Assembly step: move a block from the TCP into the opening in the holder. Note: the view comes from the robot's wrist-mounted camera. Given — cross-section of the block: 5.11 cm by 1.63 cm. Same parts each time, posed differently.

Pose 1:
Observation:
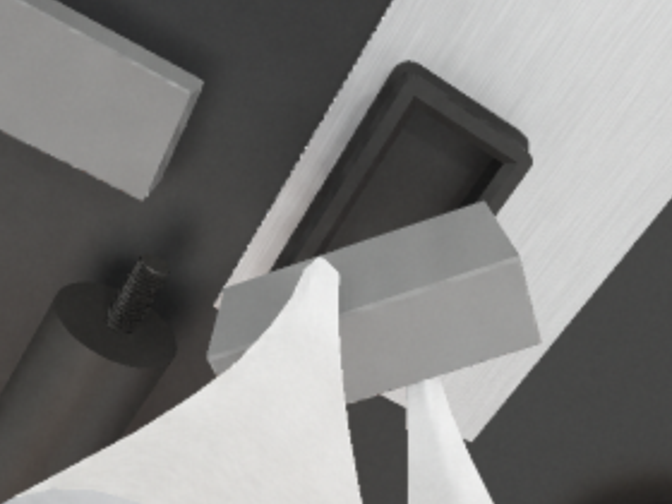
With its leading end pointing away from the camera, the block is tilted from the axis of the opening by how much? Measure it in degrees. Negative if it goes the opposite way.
-2
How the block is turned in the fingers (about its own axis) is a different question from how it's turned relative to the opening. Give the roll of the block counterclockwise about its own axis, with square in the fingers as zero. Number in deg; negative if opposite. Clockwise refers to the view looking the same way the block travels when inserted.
-25
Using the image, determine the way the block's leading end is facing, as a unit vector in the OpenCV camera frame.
[-0.06, -0.45, 0.89]

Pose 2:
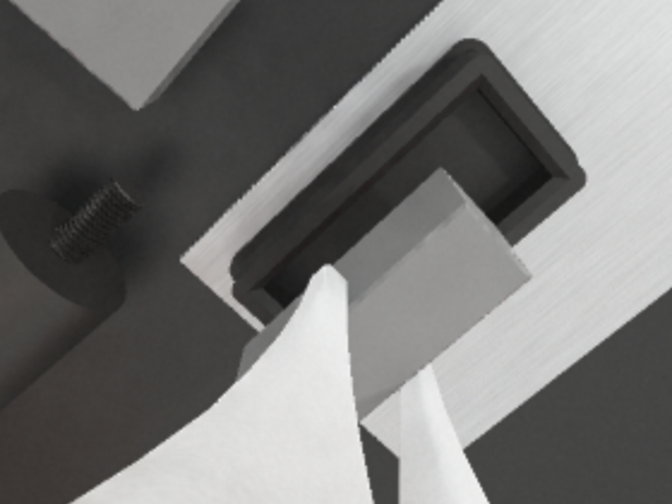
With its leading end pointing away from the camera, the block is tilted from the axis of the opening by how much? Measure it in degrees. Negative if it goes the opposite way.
1
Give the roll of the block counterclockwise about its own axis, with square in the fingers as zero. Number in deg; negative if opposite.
0
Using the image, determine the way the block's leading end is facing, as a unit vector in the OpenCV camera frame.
[-0.04, -0.38, 0.92]
